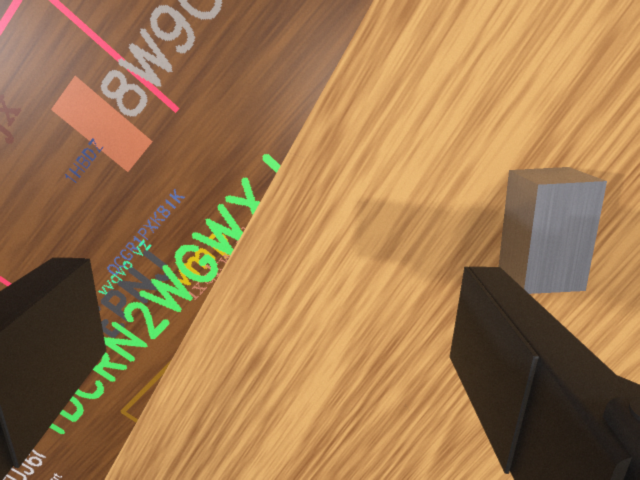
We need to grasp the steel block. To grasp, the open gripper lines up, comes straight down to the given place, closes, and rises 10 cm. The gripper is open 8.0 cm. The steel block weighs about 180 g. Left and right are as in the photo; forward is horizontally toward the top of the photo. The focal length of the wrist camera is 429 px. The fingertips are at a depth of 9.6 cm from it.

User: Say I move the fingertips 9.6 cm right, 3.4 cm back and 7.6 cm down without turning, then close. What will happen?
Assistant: It's held firmly, and lifts cleanly.
